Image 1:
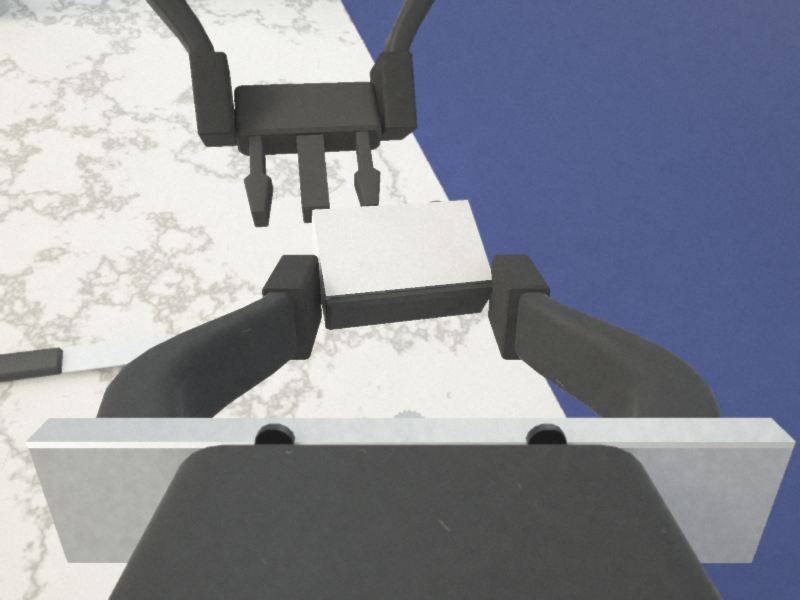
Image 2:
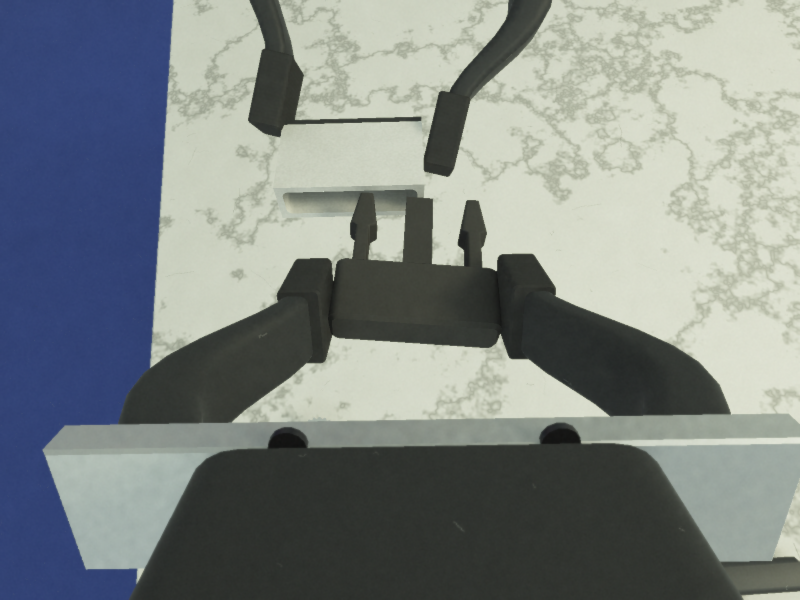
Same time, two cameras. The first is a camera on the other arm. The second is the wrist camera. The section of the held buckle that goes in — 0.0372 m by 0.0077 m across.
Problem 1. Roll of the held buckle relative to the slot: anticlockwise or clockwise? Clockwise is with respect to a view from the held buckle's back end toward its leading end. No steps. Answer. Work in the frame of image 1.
Clockwise
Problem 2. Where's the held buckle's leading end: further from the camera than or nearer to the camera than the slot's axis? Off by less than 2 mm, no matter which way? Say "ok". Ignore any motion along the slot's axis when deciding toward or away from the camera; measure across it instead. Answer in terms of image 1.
Nearer
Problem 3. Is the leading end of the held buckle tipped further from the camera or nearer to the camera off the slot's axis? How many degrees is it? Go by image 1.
4° further
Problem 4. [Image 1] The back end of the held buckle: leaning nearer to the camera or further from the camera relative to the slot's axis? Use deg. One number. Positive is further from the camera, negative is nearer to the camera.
-4
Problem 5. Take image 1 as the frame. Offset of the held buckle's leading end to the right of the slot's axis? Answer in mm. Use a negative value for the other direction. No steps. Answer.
-19.2
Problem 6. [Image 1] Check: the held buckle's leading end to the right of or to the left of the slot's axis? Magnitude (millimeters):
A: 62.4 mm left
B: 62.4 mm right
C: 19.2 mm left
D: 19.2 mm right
C
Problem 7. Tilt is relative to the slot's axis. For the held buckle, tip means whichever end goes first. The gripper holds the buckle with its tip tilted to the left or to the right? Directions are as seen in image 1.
The tip is tilted to the left.
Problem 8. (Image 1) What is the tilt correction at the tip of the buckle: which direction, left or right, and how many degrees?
Right, 4°
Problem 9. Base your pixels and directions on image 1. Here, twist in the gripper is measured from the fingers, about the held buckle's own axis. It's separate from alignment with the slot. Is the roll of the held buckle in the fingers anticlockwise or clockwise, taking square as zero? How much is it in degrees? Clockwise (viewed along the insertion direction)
4° clockwise
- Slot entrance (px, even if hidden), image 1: (389, 219)
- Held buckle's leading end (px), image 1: (316, 215)
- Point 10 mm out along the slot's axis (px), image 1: (382, 191)
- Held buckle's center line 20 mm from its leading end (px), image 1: (311, 156)
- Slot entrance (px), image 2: (350, 201)
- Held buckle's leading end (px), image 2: (418, 206)
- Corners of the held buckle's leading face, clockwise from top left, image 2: (360, 192), (479, 200), (475, 219), (360, 211)
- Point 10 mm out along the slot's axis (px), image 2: (349, 229)
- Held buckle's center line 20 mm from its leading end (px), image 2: (416, 259)
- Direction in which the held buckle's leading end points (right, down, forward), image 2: [0.05, -0.81, 0.59]
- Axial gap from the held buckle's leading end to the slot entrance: 2.7 mm
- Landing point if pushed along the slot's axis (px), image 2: (418, 199)
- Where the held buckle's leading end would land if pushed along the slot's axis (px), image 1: (317, 223)
